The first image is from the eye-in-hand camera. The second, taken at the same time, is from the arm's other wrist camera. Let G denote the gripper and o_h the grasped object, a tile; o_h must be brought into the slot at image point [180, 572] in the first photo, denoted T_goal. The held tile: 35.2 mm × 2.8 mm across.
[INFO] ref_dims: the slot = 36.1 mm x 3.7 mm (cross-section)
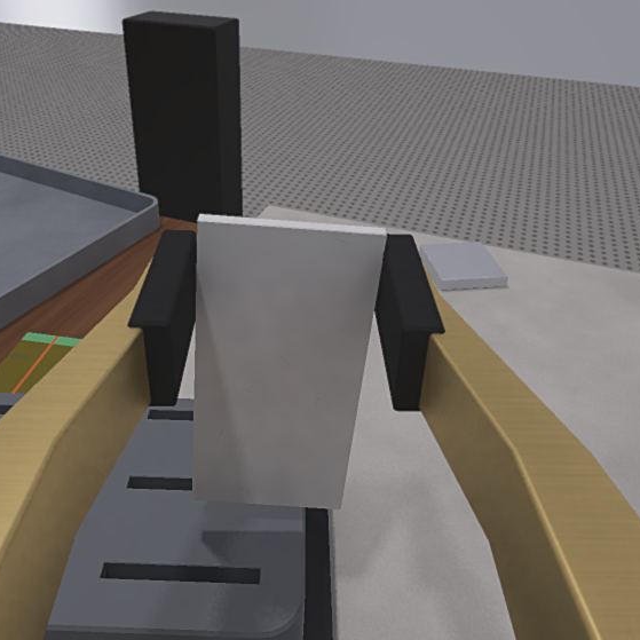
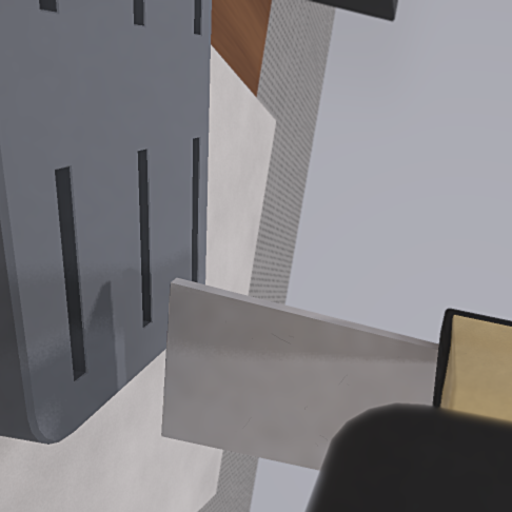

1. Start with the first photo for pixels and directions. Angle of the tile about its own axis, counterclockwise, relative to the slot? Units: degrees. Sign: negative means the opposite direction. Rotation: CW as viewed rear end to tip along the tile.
1
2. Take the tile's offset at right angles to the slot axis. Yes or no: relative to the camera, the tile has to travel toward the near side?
Yes
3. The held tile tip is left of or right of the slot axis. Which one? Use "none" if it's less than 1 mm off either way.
right
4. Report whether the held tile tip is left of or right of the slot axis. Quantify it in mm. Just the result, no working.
right, 20.6 mm
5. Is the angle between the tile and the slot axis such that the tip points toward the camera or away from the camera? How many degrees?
toward, 1 degree
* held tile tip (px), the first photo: (266, 500)
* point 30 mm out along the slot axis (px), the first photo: (171, 481)
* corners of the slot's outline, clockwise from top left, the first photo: (104, 562), (260, 567), (259, 583), (99, 577)
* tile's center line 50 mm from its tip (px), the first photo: (282, 328)
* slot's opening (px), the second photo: (72, 281)
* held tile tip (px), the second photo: (167, 361)
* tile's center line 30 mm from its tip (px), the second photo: (318, 396)
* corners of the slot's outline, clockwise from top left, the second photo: (55, 170), (70, 166), (87, 372), (74, 382)
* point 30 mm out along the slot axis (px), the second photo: (257, 318)
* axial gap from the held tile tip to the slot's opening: 9.5 mm
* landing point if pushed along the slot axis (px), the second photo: (118, 352)
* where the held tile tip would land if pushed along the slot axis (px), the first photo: (266, 526)
